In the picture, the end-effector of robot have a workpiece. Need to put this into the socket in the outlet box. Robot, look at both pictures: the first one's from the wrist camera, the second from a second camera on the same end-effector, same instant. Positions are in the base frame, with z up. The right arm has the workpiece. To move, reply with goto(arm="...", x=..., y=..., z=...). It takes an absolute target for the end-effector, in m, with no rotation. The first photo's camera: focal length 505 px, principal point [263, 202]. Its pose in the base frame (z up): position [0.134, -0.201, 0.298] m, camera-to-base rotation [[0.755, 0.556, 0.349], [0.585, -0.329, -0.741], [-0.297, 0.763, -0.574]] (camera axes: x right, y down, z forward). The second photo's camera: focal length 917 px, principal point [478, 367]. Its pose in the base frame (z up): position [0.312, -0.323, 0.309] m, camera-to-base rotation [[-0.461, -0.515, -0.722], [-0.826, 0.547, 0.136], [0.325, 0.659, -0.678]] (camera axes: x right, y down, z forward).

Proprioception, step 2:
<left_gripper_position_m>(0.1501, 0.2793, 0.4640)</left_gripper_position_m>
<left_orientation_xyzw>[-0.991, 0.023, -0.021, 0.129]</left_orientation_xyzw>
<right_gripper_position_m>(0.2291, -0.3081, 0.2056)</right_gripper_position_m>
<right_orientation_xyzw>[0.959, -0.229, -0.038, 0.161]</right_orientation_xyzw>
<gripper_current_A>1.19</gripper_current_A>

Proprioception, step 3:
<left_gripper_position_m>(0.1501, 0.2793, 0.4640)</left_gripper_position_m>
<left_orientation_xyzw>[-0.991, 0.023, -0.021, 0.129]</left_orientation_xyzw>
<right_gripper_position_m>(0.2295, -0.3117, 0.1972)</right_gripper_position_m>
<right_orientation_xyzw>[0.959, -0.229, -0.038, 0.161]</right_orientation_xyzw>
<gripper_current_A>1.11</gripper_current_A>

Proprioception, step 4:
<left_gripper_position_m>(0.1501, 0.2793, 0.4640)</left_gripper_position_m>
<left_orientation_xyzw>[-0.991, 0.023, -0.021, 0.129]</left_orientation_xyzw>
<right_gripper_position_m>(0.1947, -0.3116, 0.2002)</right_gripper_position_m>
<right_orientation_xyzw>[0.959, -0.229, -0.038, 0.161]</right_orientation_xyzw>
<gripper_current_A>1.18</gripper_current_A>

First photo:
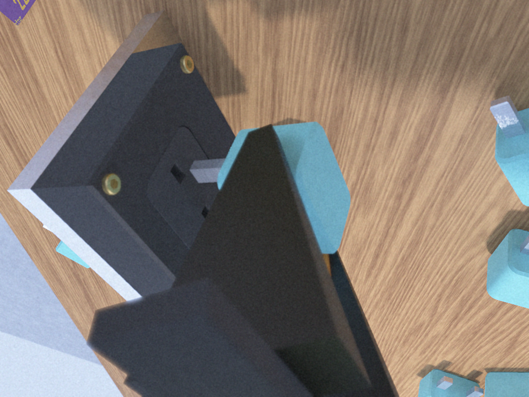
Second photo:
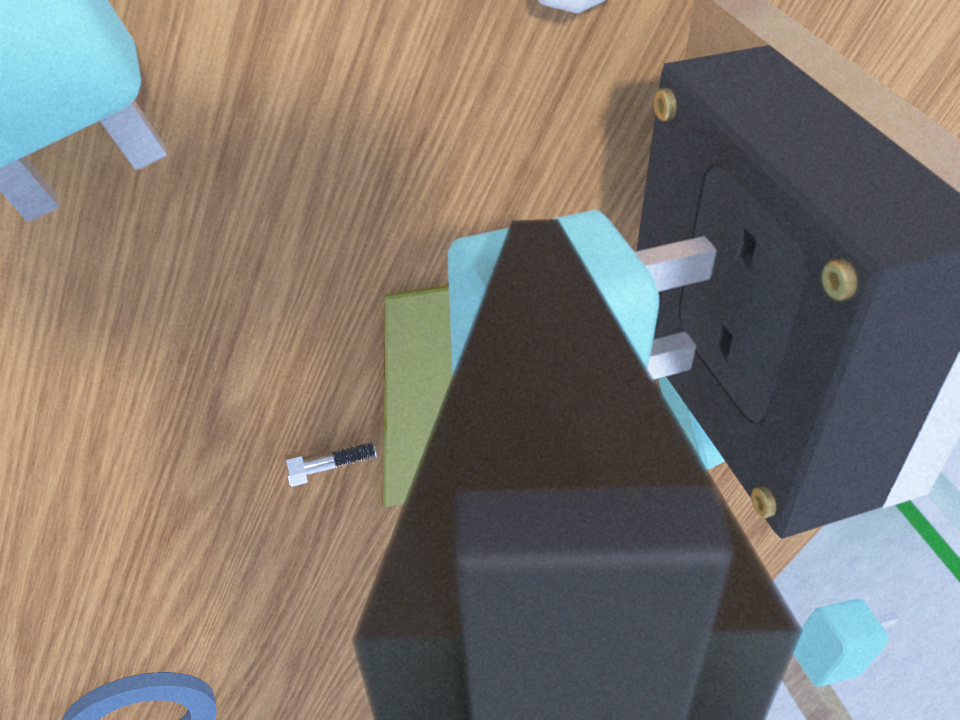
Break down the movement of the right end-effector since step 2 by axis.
(-0.0344, -0.0035, -0.0054)
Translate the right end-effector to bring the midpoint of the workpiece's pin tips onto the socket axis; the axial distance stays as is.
goto(arm="right", x=0.1947, y=-0.3116, z=0.2003)
